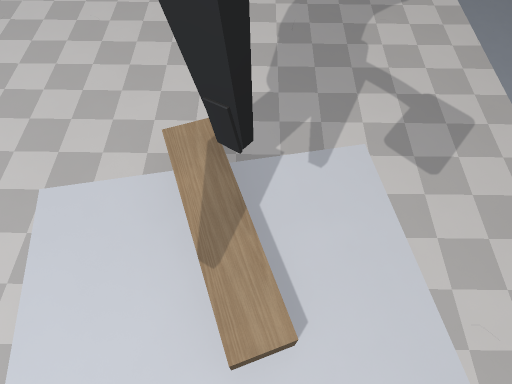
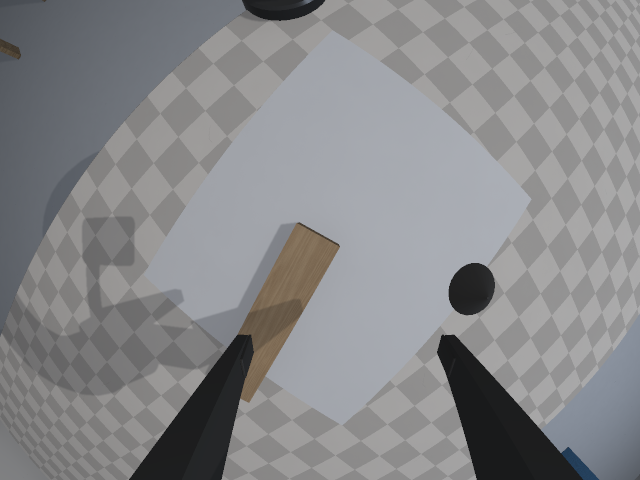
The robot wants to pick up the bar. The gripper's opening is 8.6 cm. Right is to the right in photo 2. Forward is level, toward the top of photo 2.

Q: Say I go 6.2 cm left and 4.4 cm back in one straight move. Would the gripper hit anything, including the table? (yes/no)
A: no
